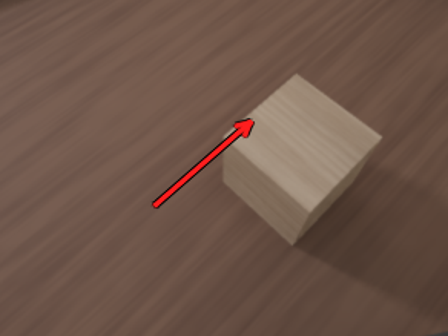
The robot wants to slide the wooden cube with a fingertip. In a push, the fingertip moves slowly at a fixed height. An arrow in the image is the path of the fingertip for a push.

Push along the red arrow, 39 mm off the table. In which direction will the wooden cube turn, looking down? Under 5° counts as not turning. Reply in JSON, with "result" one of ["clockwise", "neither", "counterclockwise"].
{"result": "clockwise"}
